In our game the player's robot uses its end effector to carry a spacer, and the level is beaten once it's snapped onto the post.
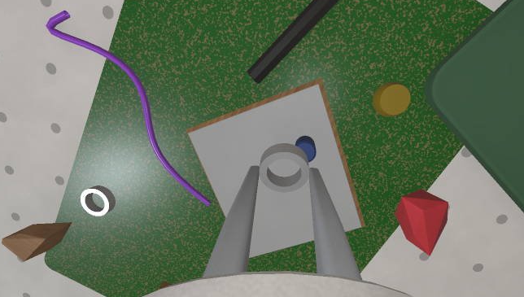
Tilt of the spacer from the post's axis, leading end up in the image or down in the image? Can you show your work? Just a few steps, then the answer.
Leading end at (284, 163)
10 mm back along its center line: (284, 176)
If it were straight, that would be at (282, 168)
The difference has a component of 7.6 px down in the image
At about 2.09 px/mm, that's 7.6 / 2.09 = 3.6 mm
Its rear end leans asin(3.6 / 10) = 21° that way, so its leading end points up in the image
Answer: up

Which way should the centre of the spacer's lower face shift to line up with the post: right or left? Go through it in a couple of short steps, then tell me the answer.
Leading end at (284, 163), post at (305, 152)
Gap along the axis ≈ 10.5 mm
Pushed straight on, it lands at (285, 159)
Its miss has a component of 19.2 px left
Scale that way ≈ 1.89 px/mm
Offset = 19.2 / 1.89 = 10.2 mm
Answer: right

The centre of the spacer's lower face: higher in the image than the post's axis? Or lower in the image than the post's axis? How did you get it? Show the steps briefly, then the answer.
Leading end at (284, 163), post at (305, 152)
Gap along the axis ≈ 10.5 mm
Pushed straight on, it lands at (285, 159)
Its miss has a component of 6.9 px down in the image
Scale that way ≈ 1.86 px/mm
Offset = 6.9 / 1.86 = 3.7 mm
Answer: lower
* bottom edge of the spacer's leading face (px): (284, 182)
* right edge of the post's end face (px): (314, 152)
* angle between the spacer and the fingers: 0°
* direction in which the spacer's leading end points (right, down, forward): [0.01, -0.62, 0.78]
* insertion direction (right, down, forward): [0.08, -0.30, 0.95]
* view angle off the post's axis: 11°
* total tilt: 22°
